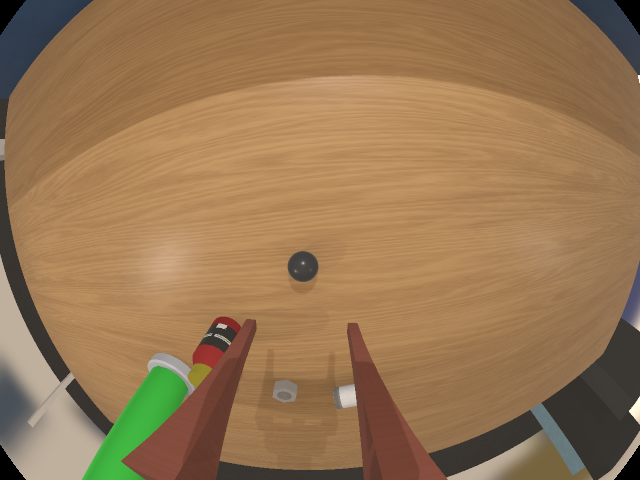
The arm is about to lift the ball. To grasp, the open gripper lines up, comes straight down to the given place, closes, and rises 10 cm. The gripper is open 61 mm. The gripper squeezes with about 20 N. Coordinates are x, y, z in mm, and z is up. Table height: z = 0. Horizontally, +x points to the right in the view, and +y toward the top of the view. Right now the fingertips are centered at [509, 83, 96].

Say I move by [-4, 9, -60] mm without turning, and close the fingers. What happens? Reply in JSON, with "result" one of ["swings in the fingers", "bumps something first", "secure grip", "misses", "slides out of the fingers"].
{"result": "misses"}
